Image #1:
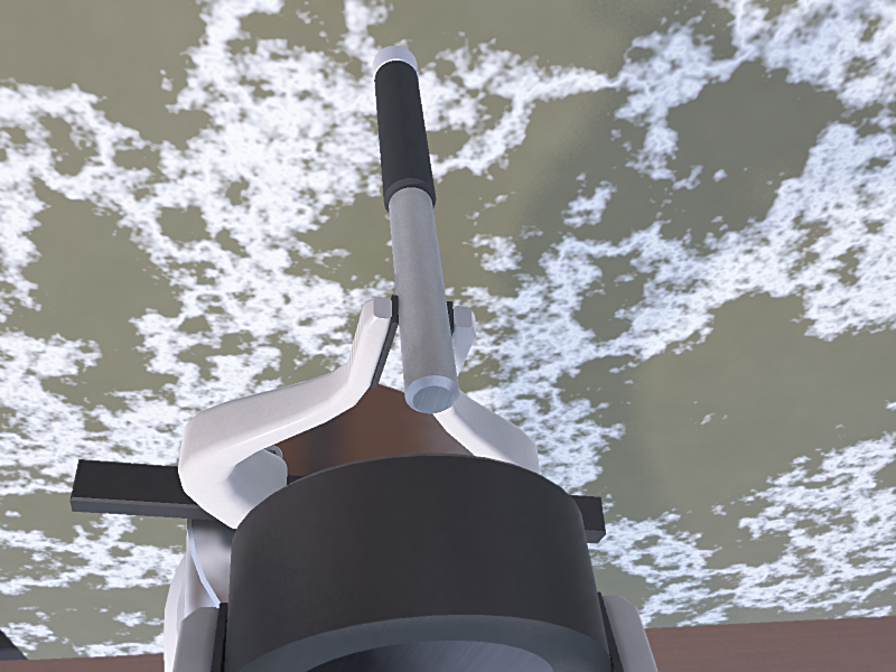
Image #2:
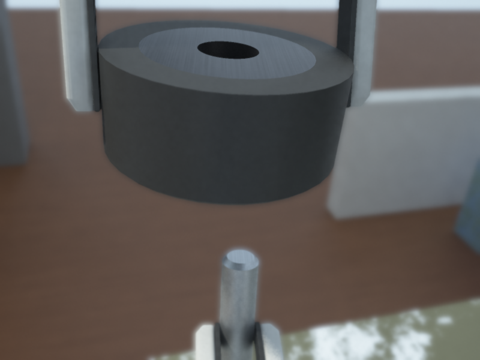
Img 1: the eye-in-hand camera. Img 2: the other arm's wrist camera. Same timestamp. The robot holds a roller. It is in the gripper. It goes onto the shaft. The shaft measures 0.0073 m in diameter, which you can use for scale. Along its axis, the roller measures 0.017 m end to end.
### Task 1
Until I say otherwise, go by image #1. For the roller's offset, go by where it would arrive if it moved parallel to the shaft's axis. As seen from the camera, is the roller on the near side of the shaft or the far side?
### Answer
near
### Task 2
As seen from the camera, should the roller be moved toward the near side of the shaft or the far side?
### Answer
far
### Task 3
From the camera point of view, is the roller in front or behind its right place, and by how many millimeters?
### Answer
In front, 0.8 mm
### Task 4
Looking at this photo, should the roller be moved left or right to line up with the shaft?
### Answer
It should be moved right.
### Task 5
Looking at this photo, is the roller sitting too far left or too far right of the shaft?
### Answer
It's sitting too far left.
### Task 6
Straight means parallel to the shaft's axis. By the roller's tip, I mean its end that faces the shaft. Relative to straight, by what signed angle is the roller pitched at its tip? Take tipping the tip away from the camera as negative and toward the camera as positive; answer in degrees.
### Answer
+8°
